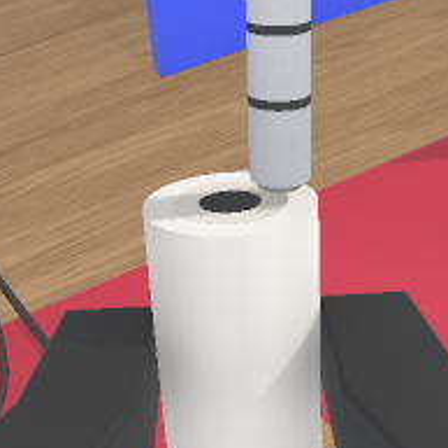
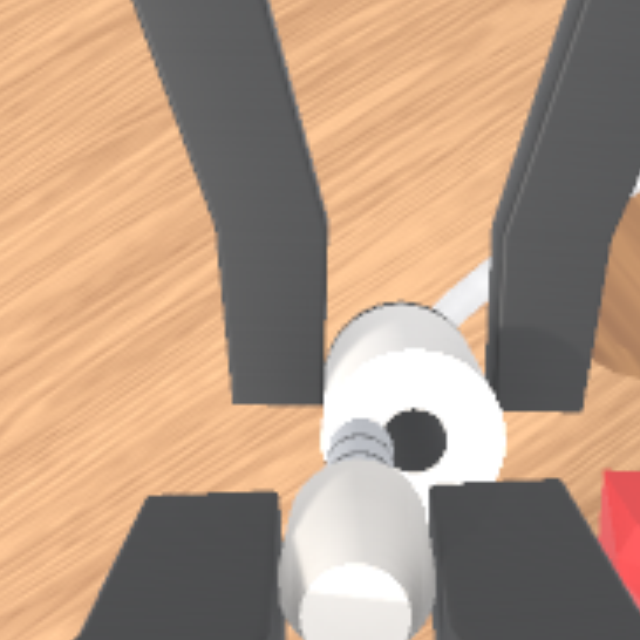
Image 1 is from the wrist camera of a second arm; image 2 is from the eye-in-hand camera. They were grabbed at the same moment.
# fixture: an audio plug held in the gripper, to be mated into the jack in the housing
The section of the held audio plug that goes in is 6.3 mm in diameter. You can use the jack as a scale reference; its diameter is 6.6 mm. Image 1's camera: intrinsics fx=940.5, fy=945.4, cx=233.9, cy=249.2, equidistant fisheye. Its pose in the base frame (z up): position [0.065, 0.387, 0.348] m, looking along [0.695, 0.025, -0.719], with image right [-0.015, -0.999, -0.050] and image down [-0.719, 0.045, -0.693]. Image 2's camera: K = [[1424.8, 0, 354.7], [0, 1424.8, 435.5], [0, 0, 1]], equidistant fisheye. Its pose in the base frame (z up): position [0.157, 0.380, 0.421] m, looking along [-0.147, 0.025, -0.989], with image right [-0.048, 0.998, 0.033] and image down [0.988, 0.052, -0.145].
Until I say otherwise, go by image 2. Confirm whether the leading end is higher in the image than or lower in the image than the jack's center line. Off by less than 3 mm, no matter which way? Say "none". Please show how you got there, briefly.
Leading end at (360, 448), jack at (414, 440)
Gap along the axis ≈ 1.4 mm
Pushed straight in, it lands at (360, 444)
Its miss has a component of 3.8 px toward the bottom of the picture
Scale that way ≈ 9.78 px/mm
Offset = 3.8 / 9.78 = 0.4 mm
Final answer: none
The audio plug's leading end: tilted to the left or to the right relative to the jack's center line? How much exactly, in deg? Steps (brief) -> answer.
Leading end at (360, 448)
50 mm back along its center line: (355, 607)
If it were straight, that would be at (373, 634)
The difference has a component of 17.5 px to the left
At about 15.5 px/mm, that's 17.5 / 15.5 = 1.1 mm
Its back end leans asin(1.1 / 50) = 1° that way, so its leading end points to the right
Final answer: 1° right
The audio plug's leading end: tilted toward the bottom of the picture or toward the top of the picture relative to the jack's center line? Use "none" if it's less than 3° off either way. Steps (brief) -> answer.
Leading end at (360, 448)
50 mm back along its center line: (355, 607)
If it were straight, that would be at (373, 634)
The difference has a component of 26.9 px toward the top of the picture
At about 14.44 px/mm, that's 26.9 / 14.44 = 1.9 mm
Its back end leans asin(1.9 / 50) = 2° that way, so its leading end points toward the bottom of the picture
Final answer: none
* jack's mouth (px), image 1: (230, 201)
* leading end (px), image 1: (280, 184)
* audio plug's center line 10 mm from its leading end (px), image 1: (279, 92)
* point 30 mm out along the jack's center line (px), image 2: (433, 530)
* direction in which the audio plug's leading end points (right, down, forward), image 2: [0.01, -0.20, 0.98]
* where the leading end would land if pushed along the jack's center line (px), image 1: (280, 196)
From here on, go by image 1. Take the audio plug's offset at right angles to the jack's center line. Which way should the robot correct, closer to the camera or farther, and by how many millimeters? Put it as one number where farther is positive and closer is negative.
-0.7 mm
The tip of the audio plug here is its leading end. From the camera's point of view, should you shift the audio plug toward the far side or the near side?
The near side
